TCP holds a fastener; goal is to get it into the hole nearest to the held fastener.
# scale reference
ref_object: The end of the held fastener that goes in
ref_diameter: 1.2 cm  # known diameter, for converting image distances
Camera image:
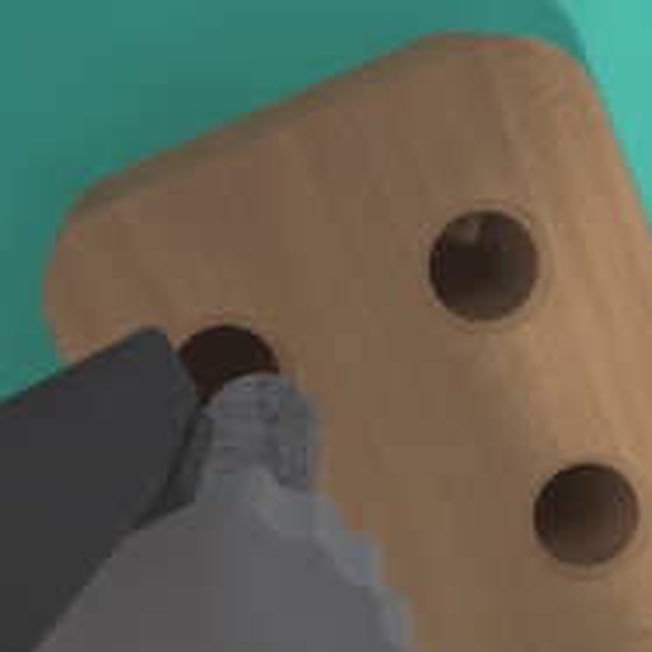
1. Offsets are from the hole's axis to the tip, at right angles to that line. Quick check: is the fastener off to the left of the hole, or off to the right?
It's off to the right.
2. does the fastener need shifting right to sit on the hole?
no
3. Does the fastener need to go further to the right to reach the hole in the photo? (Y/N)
N
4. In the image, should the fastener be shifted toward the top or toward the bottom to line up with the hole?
Toward the bottom
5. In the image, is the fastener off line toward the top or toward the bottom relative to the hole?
Toward the top
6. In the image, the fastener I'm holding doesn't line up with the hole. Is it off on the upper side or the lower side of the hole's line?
upper
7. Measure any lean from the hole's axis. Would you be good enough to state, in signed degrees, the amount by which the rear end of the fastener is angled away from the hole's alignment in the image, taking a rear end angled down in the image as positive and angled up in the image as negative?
+4°
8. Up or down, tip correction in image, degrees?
Down 4°
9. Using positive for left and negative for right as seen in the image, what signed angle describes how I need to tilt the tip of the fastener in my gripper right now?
7°
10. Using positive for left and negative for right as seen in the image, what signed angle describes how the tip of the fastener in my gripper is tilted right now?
-7°
